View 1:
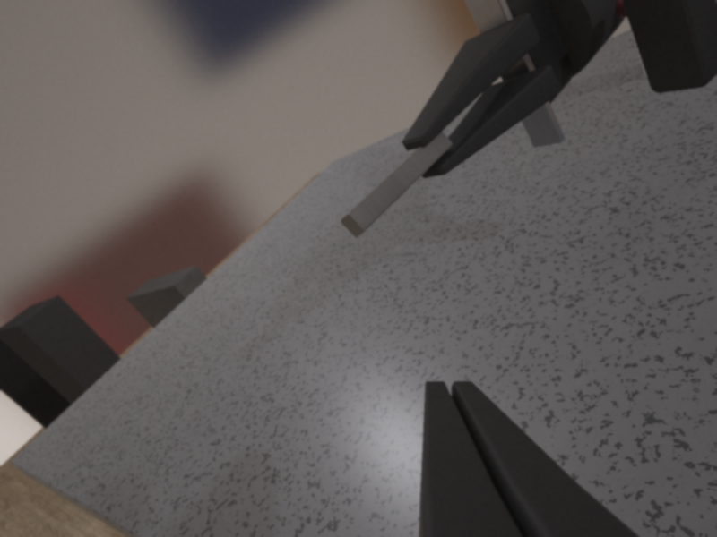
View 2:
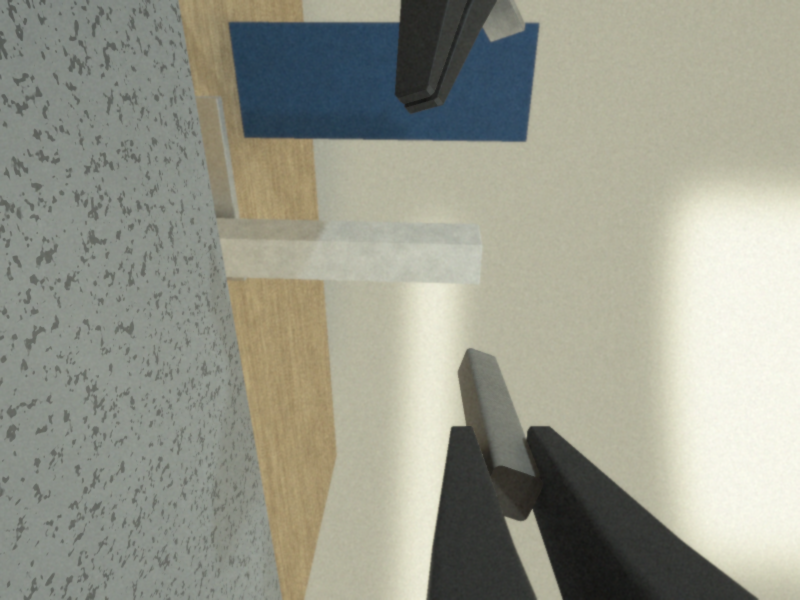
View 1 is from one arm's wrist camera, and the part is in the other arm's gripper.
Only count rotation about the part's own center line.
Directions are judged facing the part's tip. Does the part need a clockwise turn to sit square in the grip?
Yes
